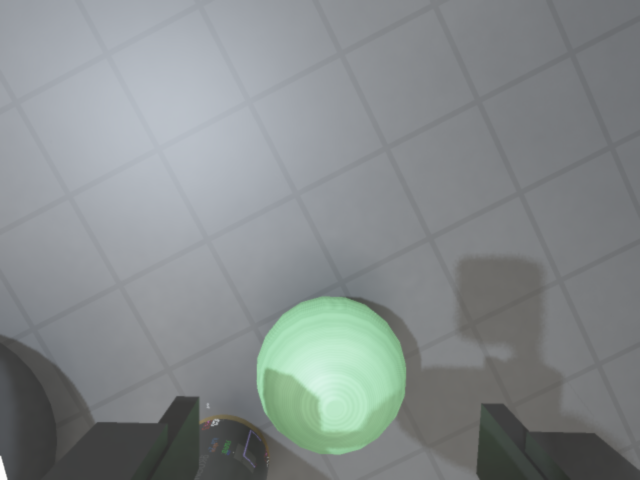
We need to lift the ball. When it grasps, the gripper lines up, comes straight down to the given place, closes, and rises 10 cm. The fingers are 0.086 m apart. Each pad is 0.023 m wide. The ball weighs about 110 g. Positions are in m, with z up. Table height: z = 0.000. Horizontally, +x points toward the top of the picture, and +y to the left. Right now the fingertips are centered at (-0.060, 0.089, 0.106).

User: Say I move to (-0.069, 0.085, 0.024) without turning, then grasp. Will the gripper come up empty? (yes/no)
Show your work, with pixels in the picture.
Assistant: Open fingertips: (252, 356) and (420, 361)
Their height above the table: 0.024 m
Way in: clear.
The fingers overlap it by 0.047 m from their tips.
Width at the pads: 0.070 m
Once gripped, the pads press on it head-on.
Weight: about 110 g
Center of mass: (331, 370), 0.002 m horizontally from the middle of where it's gripped
The pads can hold that.
Answer: no
